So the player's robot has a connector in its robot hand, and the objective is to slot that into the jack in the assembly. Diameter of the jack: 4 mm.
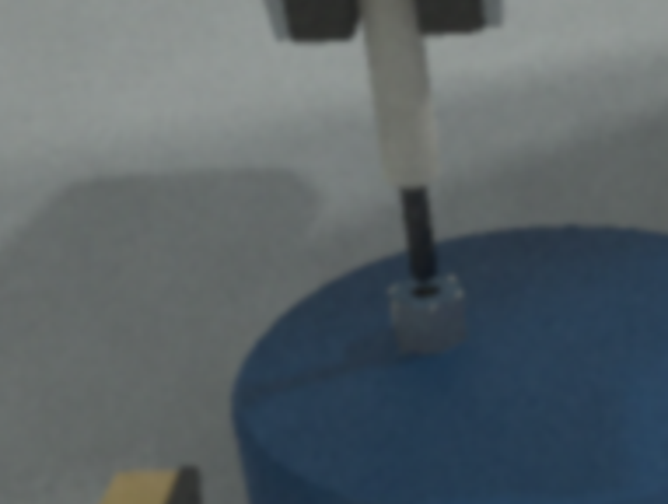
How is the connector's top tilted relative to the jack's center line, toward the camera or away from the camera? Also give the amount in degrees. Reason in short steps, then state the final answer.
If it were straight, the connector would be seen about 63° from end-on
It's seen about 63° from end-on
Its top leans 63 - 63 = 0°
Answer: 0°
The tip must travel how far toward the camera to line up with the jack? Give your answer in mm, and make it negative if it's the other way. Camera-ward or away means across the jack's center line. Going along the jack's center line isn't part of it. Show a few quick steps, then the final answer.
Tip at [425, 278], jack at [425, 291]
Gap along the axis ≈ 3.0 mm
Pushed straight in, it lands at [427, 299]
Its miss has a component of 7.9 px toward the camera
Scale that way ≈ 3.62 px/mm
Offset = 7.9 / 3.62 = 2.2 mm
Answer: -2.2
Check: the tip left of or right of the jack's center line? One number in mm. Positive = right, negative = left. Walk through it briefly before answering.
Tip at [425, 278], jack at [425, 291]
Gap along the axis ≈ 3.0 mm
Pushed straight in, it lands at [427, 299]
Its miss has a component of 1.3 px right
Scale that way ≈ 7.9 px/mm
Offset = 1.3 / 7.9 = 0.2 mm
Answer: +0.2
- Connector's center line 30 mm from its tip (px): [395, 49]
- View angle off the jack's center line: 63°
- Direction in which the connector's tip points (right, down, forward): [0.08, 0.84, 0.53]
